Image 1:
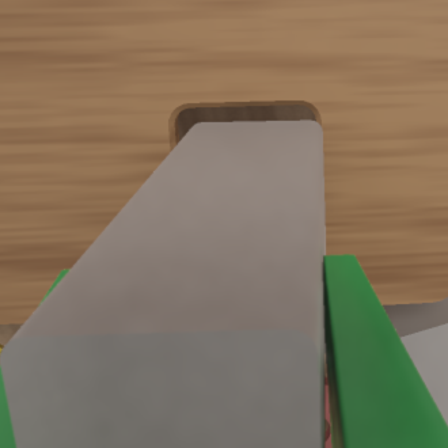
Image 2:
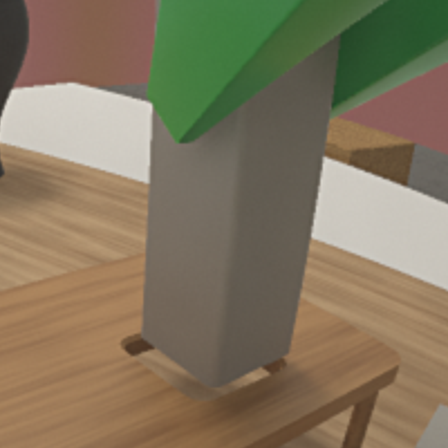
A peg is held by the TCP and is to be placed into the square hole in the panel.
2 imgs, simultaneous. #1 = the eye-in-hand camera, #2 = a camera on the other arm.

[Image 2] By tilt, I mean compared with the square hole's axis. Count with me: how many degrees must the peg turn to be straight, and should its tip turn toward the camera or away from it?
3 degrees, toward the camera.

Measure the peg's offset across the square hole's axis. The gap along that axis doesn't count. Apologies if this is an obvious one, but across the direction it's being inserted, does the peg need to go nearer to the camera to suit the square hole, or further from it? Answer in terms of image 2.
nearer

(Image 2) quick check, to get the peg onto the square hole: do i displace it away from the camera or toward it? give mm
toward the camera, 0.7 mm

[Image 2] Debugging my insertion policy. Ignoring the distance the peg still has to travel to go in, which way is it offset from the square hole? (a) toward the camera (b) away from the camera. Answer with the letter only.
b

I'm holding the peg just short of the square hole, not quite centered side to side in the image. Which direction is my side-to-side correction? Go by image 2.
Leftward.

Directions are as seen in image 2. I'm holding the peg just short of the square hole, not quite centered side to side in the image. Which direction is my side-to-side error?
Rightward.

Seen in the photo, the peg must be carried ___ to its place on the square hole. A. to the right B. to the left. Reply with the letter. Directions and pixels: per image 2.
B
